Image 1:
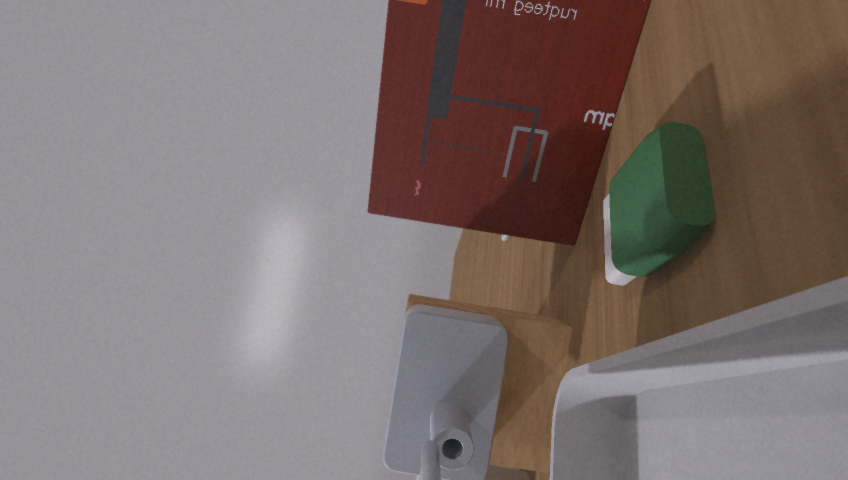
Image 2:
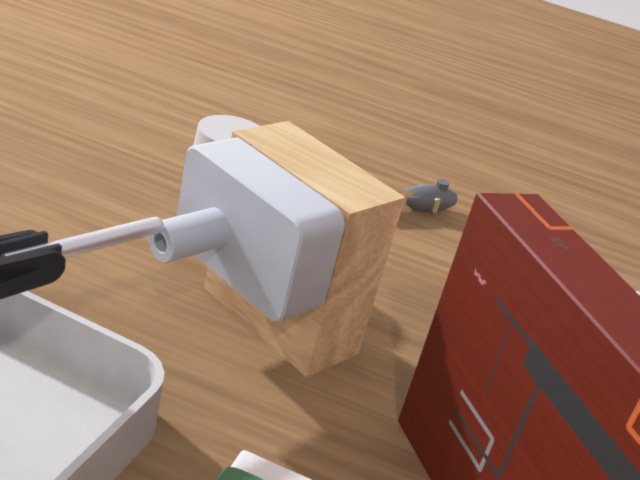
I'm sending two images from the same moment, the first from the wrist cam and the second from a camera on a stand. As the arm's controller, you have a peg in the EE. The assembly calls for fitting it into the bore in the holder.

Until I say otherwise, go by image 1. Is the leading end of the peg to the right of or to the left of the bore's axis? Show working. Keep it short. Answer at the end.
Tip at (429, 445), bore at (452, 449)
Gap along the axis ≈ 0.1 mm
Pushed straight in, it lands at (429, 445)
Its miss has a component of 22.3 px to the left
Scale that way ≈ 3.18 px/mm
Offset = 22.3 / 3.18 = 7.0 mm
Answer: Left

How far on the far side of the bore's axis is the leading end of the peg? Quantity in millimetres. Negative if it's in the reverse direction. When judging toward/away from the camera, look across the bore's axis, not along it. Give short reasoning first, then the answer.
Image 1: tip at (429, 445), bore at (452, 449)
Image 2: tip at (162, 223), bore at (160, 242)
Let g be the gap along the axis, d the offset away from image 1's camera, and s the offset to the right in image 1
s ≈ -7.0 mm
In image 1 it looks -1.7 mm out along the axis: 0.42 g + 0.91 d + 0.05 s = -1.7
In image 2 it looks -2.2 mm out along the axis: 0.85 g + 0.48 d + 0.23 s = -2.2
Solving: g = 0.2 mm, d = -1.6 mm
Answer: -1.6
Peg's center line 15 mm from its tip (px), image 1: (430, 469)
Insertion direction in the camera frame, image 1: [0.01, -0.01, 1.00]
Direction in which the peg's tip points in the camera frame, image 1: [0.01, -0.01, 1.00]
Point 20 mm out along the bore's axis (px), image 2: (105, 257)
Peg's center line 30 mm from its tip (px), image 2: (77, 245)
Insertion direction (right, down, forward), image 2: [0.71, -0.22, 0.67]
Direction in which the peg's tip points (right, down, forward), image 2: [0.71, -0.22, 0.67]
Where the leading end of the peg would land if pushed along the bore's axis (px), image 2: (162, 223)

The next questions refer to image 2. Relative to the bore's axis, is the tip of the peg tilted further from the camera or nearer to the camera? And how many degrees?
0 deg
